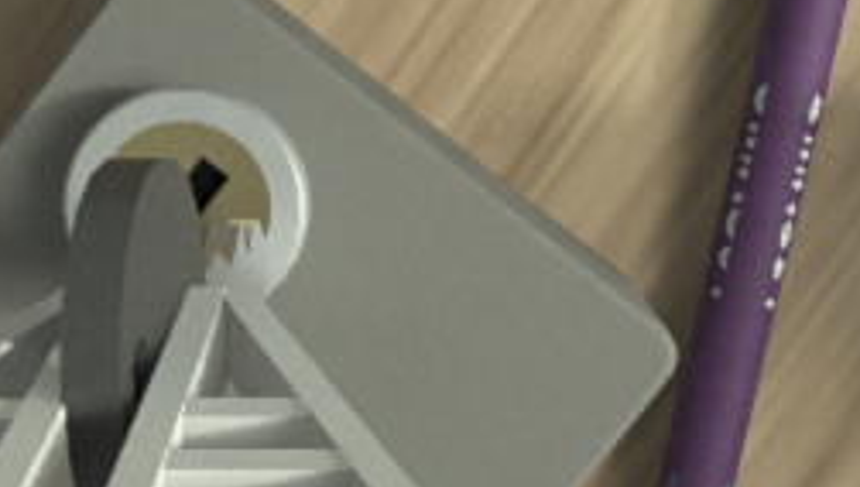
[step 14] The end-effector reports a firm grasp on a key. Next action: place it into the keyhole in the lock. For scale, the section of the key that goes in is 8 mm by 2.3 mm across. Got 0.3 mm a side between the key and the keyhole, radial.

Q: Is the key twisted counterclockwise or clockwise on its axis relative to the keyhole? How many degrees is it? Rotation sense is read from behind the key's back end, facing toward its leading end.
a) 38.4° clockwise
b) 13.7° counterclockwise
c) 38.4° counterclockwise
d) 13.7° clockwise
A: c

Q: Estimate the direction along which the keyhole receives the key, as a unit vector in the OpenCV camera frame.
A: [-0.02, -0.11, 0.99]

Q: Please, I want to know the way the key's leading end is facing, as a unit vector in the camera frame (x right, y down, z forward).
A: [0.04, -0.16, 0.99]

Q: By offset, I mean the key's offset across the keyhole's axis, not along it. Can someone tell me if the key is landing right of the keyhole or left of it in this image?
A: It's landing right of it.

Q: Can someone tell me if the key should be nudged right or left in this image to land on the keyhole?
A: It should be nudged left.

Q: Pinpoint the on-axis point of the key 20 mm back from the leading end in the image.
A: [199, 300]

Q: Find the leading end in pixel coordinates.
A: [252, 256]

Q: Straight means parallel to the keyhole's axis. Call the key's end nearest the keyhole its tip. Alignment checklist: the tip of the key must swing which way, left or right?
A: left

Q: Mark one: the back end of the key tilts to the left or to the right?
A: left

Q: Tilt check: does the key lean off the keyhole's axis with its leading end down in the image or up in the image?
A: Up

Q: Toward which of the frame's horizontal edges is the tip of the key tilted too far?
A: Toward the top edge

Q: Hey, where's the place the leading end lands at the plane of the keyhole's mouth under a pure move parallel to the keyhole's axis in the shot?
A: [252, 255]

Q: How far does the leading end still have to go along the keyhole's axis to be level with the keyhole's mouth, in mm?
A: Hard to tell from nearly end-on: probably 0 to 9 mm. A look from the side would help.

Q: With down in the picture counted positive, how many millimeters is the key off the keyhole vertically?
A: 4 mm

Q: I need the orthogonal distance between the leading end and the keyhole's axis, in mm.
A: 7
